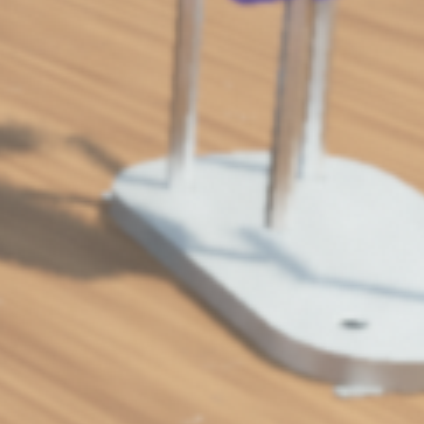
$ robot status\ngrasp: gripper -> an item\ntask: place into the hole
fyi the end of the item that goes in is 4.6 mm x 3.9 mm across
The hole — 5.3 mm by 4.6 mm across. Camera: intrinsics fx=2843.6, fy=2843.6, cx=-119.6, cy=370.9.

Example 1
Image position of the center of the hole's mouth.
(352, 323)
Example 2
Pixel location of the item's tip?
(277, 228)
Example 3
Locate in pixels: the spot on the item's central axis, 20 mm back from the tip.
(288, 110)
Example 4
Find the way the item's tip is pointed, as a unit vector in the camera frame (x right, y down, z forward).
[-0.04, 0.93, 0.37]
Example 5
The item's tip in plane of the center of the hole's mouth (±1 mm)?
no
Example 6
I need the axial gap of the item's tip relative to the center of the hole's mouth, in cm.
0.6
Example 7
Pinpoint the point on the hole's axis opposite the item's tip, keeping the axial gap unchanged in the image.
(355, 288)
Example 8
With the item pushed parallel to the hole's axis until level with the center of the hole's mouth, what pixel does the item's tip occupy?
(274, 262)
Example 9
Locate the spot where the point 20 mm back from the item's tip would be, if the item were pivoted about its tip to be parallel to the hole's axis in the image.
(286, 110)
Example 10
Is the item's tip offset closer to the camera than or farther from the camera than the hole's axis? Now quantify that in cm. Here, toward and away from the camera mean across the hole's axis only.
2.6 cm farther
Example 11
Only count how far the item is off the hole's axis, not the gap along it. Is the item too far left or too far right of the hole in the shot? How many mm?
Left, 13 mm
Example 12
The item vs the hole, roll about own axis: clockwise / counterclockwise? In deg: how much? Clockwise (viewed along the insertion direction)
Can't tell exactly from this view: probably between 27° clockwise and 31° counterclockwise. I'd look again from closer, or from another side.
